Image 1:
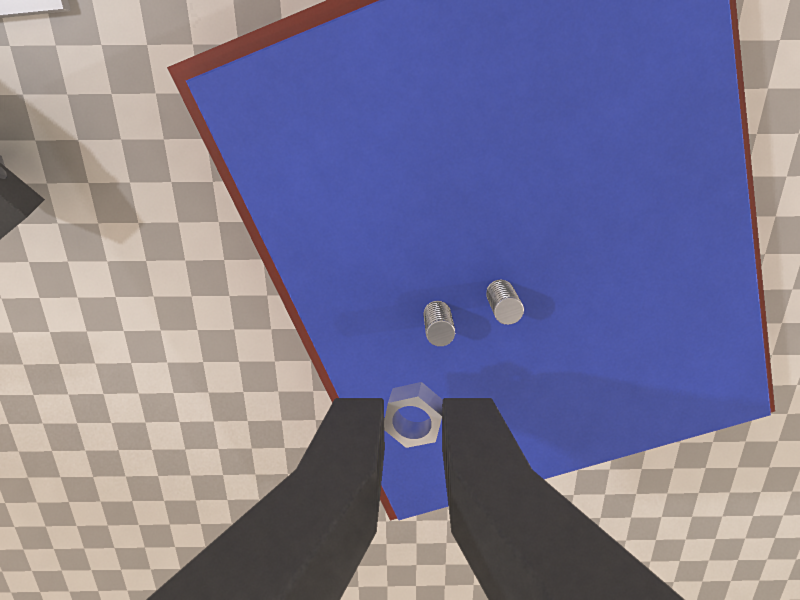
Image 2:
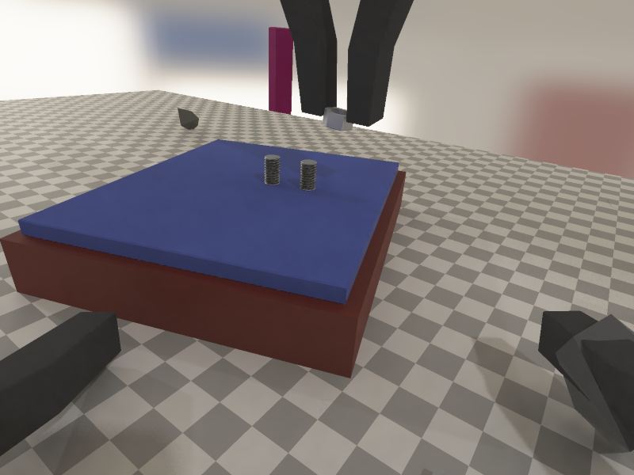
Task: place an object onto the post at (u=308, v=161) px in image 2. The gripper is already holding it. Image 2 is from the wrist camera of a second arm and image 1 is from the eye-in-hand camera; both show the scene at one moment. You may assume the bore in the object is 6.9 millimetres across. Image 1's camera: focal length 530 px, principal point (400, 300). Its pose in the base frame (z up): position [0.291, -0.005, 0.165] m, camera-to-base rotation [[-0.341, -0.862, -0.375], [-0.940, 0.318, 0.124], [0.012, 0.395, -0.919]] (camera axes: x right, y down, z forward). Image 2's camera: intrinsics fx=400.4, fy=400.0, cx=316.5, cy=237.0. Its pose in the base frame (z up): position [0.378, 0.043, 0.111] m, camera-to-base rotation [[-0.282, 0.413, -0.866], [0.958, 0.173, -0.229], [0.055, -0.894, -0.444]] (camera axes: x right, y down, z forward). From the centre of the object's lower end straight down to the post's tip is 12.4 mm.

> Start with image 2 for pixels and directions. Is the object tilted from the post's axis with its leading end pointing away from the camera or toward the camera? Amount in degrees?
Away, 6°

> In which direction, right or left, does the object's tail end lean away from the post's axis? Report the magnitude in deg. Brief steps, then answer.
Leading end at (336, 125)
10 mm back along its center line: (343, 97)
If it were straight, that would be at (339, 96)
The difference has a component of 3.9 px right
At about 2.92 px/mm, that's 3.9 / 2.92 = 1.3 mm
Its tail end leans asin(1.3 / 10) = 7° that way, so its leading end points left
Answer: Right, 7°

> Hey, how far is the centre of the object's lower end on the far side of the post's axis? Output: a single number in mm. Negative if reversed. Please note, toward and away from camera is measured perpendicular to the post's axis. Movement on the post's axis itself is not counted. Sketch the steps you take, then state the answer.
Image 2: leading end at (336, 125), post at (308, 161)
Image 1: leading end at (415, 406), post at (440, 334)
Let g be the gap along the axis, d the offset away from image 2's camera, and s the offset to the right in image 2
s ≈ 9.2 mm
In image 2 it looks 12.9 mm out along the axis: 0.96 g + 0.27 d - 0.01 s = 12.9
In image 1 it looks 12.2 mm out along the axis: 0.46 g + 0.81 d + 0.36 s = 12.2
Solving: g = 12.4 mm, d = 3.9 mm
Answer: 3.9
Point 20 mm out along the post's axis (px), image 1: (451, 389)
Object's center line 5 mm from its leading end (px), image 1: (412, 422)
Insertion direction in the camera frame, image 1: [-0.01, -0.39, 0.92]
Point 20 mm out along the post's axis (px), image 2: (311, 103)
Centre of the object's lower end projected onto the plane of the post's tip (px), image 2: (334, 160)
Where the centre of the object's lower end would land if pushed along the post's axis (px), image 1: (413, 371)

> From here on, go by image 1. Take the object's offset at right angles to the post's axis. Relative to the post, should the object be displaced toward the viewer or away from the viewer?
Toward the viewer

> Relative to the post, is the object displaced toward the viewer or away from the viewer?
Away from the viewer

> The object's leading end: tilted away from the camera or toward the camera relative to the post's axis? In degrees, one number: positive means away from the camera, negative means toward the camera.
2
